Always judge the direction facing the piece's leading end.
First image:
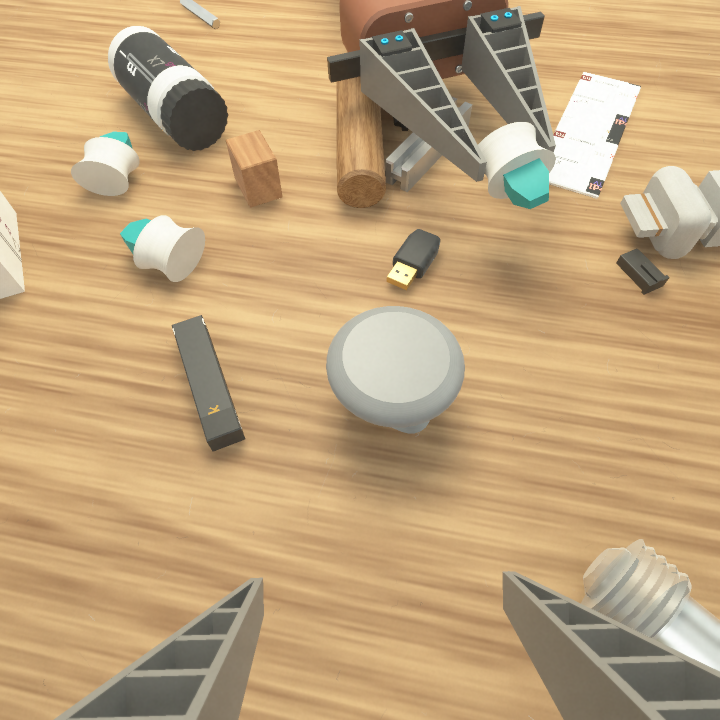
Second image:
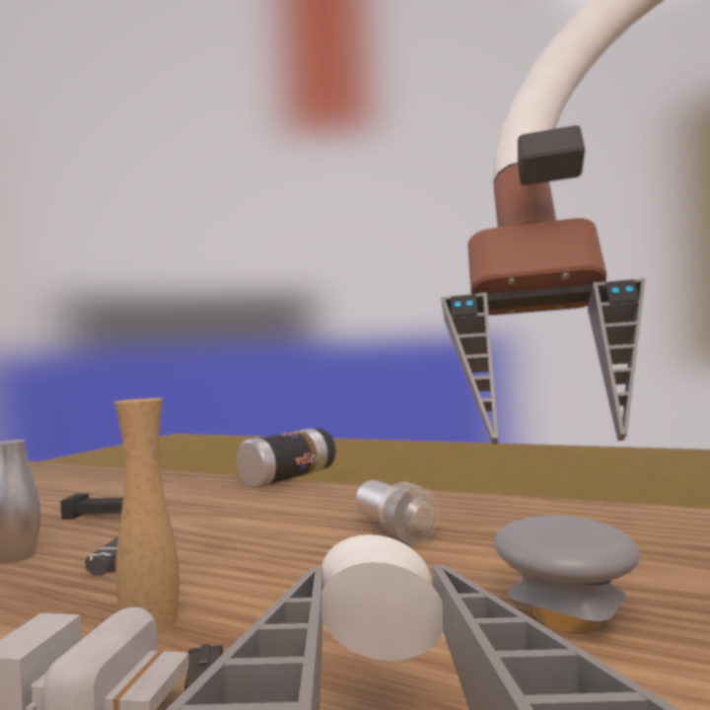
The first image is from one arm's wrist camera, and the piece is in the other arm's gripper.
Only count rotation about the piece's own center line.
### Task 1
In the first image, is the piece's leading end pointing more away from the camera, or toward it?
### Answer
toward

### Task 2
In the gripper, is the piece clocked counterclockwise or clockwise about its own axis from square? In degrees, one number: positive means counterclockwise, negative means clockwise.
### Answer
16

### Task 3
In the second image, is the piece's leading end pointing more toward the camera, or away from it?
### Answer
away
